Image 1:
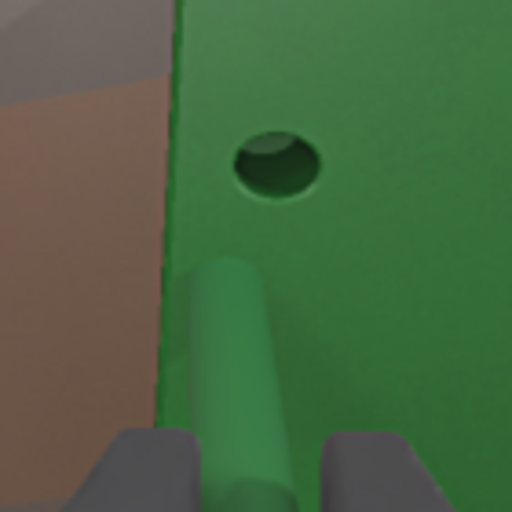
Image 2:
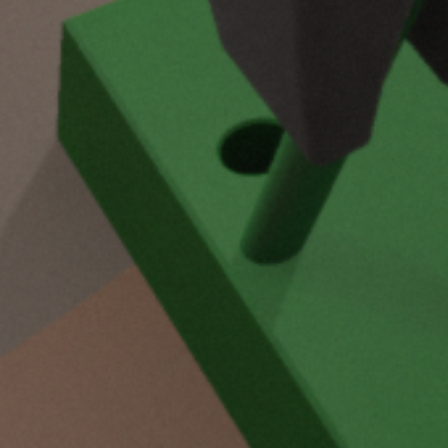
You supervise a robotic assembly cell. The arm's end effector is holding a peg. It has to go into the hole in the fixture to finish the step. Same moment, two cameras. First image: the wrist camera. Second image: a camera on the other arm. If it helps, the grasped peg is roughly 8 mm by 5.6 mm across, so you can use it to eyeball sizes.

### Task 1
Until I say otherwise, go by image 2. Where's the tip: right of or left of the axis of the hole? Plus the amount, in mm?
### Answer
right, 3.7 mm
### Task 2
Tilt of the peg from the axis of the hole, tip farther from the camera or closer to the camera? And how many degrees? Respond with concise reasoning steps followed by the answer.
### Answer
If it were straight, the peg would be seen about 33° from end-on
It's seen about 28° from end-on
Its rear end leans 33 - 28 = 5° closer to the camera, so its tip points farther from the camera
Answer: farther, 5 degrees
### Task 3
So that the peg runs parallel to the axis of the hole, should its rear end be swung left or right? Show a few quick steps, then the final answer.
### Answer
Tip at (273, 241)
10 mm back along its center line: (291, 200)
If it were straight, that would be at (284, 190)
The difference has a component of 8.8 px right
At about 9.67 px/mm, that's 8.8 / 9.67 = 0.9 mm
Its rear end leans asin(0.9 / 10) = 5° that way, so its tip points left
Answer: left
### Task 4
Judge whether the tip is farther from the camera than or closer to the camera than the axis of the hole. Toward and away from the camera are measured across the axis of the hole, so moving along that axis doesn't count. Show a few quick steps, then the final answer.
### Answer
Image 2: tip at (273, 241), hole at (258, 146)
Image 1: tip at (224, 280), hole at (277, 167)
Let g be the gap along the axis, d the offset away from image 2's camera, and s the offset to the right in image 2
s ≈ 3.7 mm
In image 2 it looks -9.8 mm out along the axis: 0.58 g + 0.81 d - 0.01 s = -9.8
In image 1 it looks -9.3 mm across the axis (right is positive): 0.89 d + 0.45 s = -9.3
Solving: g = 0.4 mm, d = -12.3 mm
Answer: closer
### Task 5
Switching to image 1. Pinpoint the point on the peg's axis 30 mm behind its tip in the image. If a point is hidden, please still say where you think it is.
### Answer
(240, 460)
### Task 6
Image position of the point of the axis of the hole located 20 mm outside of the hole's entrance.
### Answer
(298, 225)
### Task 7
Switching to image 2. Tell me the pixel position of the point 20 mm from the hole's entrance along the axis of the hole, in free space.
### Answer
(280, 37)
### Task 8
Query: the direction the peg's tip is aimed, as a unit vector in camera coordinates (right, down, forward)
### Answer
[-0.06, 0.44, 0.90]
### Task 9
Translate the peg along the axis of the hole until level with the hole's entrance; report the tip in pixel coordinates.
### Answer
(272, 243)
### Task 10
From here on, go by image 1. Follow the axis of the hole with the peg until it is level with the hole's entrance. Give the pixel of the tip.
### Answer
(223, 278)
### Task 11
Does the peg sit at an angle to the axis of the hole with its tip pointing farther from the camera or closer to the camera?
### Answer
closer
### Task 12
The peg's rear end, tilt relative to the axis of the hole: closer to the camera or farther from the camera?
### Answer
farther
